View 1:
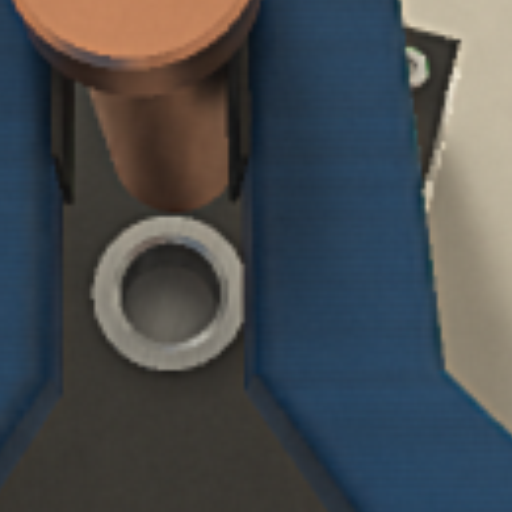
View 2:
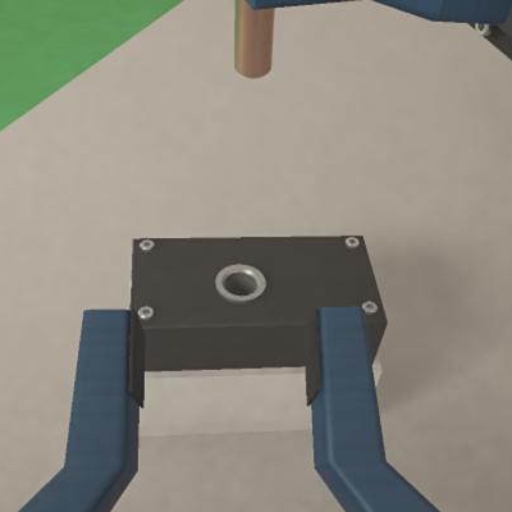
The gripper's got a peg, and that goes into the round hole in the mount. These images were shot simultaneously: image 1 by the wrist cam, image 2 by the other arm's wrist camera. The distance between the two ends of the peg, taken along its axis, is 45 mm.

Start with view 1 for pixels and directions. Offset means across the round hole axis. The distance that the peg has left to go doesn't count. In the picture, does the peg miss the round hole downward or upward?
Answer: It misses upward in the picture.

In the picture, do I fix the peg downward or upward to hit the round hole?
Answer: Fix it downward in the picture.

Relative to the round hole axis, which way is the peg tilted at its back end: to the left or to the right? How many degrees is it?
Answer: left, 4°

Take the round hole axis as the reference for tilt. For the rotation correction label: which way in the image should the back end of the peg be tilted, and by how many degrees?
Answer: Right, 4°

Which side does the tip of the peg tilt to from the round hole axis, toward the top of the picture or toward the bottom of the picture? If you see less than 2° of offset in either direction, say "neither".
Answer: down

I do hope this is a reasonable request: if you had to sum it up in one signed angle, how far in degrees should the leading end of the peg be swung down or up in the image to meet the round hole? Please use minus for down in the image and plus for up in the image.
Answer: +4°

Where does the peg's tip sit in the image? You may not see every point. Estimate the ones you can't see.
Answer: x=176, y=153

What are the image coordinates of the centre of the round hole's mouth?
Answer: x=170, y=292

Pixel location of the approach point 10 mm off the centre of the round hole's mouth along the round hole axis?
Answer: x=170, y=281

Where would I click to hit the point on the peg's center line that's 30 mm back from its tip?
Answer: x=149, y=28

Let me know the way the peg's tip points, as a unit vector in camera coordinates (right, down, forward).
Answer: [0.04, 0.32, 0.95]

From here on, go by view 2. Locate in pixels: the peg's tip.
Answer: x=252, y=69

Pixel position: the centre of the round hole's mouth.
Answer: x=240, y=282

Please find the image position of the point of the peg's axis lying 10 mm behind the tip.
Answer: x=254, y=31

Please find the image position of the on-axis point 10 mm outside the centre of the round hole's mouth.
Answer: x=242, y=261

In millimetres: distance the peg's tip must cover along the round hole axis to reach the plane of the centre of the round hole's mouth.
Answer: 77.5 mm

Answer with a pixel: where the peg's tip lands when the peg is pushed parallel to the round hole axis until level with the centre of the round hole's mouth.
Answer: x=237, y=283

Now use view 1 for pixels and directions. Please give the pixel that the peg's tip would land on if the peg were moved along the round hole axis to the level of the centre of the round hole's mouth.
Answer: x=169, y=282

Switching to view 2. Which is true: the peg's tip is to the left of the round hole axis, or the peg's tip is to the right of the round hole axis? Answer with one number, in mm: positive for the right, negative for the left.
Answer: -1.0

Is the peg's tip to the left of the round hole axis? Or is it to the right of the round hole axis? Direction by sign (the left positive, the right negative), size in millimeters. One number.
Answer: 1.0
